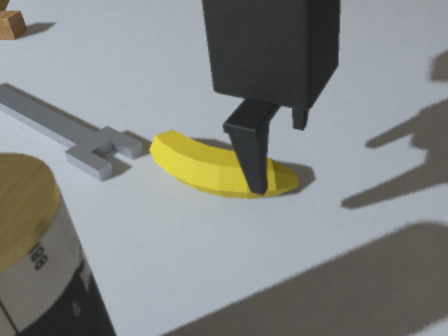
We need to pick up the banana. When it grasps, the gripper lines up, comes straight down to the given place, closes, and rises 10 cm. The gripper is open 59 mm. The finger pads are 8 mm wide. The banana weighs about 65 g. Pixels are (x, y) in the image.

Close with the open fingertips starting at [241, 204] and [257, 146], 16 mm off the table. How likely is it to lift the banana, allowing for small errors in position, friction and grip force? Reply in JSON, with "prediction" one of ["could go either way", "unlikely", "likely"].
{"prediction": "could go either way"}
